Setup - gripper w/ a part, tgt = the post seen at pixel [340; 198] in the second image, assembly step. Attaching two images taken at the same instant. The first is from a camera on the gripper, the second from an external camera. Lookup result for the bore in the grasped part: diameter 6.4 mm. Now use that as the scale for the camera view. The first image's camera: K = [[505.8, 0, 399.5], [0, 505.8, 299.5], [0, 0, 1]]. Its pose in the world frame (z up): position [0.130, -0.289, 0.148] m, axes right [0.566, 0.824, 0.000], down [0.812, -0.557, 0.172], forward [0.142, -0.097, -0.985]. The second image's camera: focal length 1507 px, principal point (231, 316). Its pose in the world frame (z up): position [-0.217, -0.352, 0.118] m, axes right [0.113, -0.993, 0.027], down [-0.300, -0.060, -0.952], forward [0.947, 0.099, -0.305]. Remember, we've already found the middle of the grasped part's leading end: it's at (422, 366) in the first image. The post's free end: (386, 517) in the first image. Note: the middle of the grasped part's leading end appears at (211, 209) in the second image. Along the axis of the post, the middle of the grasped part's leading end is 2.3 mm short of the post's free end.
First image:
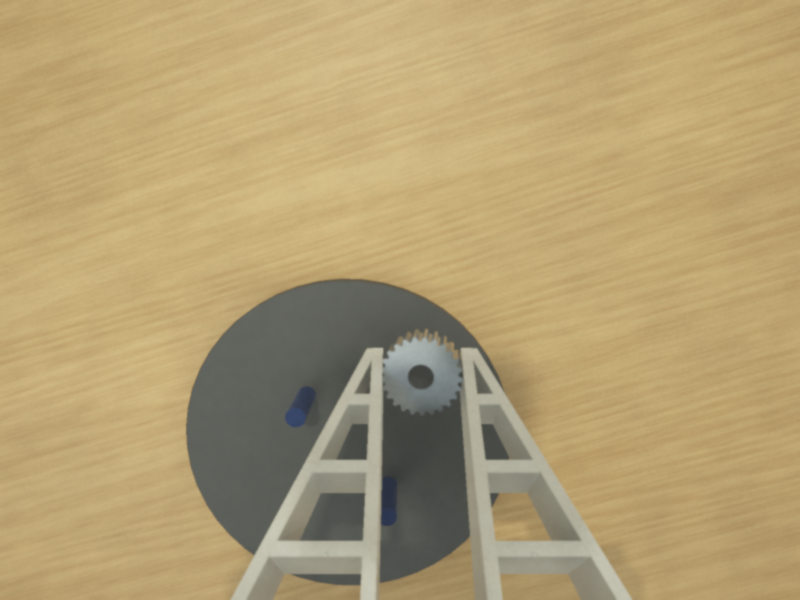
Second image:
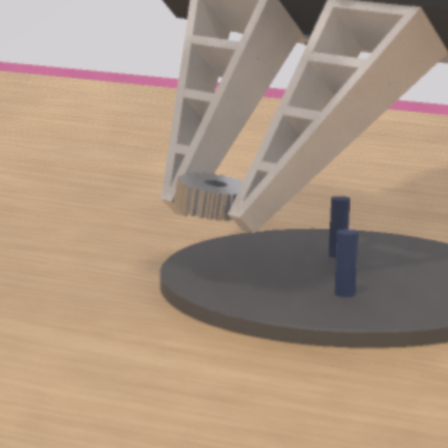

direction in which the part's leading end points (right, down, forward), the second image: [-0.14, 0.93, 0.34]

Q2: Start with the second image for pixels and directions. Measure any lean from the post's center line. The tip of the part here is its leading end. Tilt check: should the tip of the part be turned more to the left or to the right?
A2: right

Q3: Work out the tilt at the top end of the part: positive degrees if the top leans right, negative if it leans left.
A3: +6.7°

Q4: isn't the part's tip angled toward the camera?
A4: no

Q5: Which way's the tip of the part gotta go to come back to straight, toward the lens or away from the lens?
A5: Toward

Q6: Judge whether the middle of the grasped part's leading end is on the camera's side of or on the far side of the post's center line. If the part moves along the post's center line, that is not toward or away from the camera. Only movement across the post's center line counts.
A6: camera's side
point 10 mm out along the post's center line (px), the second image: (342, 163)
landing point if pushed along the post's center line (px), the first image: (422, 364)
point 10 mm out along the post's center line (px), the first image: (385, 540)
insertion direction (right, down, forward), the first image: [0.00, -0.17, 0.99]
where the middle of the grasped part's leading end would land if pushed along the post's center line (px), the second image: (211, 217)

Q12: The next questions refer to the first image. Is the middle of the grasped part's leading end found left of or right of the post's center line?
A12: right

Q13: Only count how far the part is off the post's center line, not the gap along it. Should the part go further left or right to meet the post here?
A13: left
